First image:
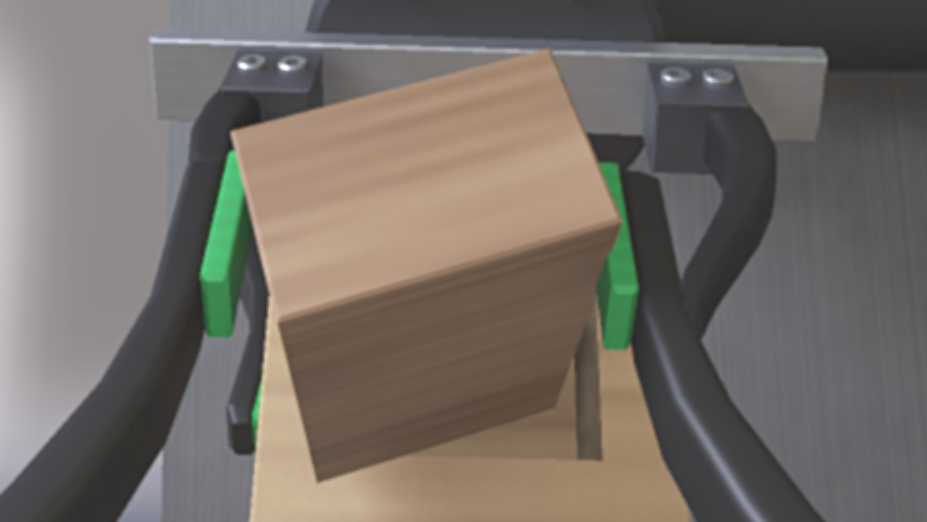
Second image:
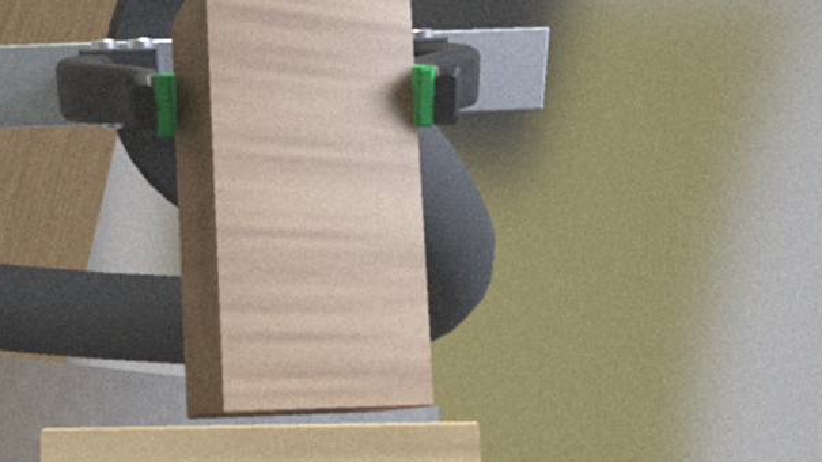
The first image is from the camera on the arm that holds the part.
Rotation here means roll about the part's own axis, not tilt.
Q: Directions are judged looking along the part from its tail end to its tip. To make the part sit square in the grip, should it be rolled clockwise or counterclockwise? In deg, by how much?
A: 19 deg clockwise
